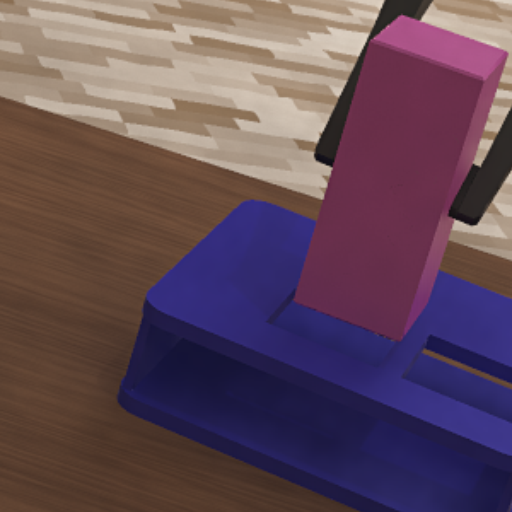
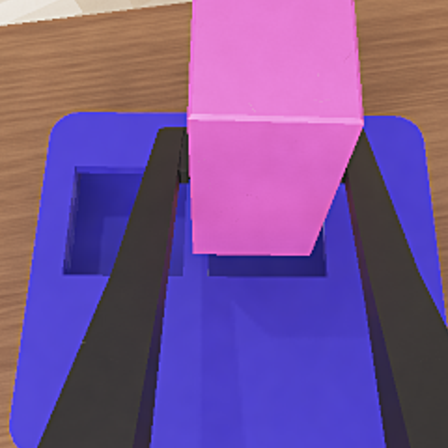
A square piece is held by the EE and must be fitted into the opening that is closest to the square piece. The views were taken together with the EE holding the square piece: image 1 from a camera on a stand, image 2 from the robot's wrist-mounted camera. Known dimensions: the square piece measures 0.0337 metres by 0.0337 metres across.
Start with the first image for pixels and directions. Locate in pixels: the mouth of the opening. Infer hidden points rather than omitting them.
(337, 323)
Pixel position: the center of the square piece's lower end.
(360, 304)
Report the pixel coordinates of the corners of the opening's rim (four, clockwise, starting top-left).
(300, 281), (407, 325), (377, 368), (265, 322)
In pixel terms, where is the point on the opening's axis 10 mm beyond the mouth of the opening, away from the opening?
(347, 295)
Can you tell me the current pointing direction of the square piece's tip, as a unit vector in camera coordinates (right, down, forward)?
[-0.24, 0.87, 0.42]
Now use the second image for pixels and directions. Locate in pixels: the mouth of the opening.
(266, 220)
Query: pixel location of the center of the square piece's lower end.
(251, 201)
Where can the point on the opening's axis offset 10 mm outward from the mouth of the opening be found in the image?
(268, 208)
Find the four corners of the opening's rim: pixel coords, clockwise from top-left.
(210, 167), (321, 168), (327, 277), (207, 276)
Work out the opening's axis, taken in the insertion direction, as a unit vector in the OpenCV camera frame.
[-0.02, 0.46, 0.89]
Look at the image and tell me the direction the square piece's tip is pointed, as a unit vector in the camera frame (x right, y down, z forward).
[-0.05, 0.45, 0.89]
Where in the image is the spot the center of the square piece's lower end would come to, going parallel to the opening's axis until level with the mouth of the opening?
(250, 213)
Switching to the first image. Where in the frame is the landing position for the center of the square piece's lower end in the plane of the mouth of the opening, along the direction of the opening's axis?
(351, 332)
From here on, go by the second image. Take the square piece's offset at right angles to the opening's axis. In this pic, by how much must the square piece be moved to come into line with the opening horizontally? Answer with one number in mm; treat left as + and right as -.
-5.3 mm
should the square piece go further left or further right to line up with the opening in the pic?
further right
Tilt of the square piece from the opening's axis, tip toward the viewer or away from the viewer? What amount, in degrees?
Away, 1°
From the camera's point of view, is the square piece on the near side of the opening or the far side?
The far side.
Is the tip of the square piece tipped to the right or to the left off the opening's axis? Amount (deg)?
Left, 2°
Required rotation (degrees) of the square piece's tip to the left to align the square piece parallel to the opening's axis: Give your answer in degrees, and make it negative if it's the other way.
-2
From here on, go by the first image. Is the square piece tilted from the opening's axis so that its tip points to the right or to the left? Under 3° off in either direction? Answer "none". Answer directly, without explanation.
none
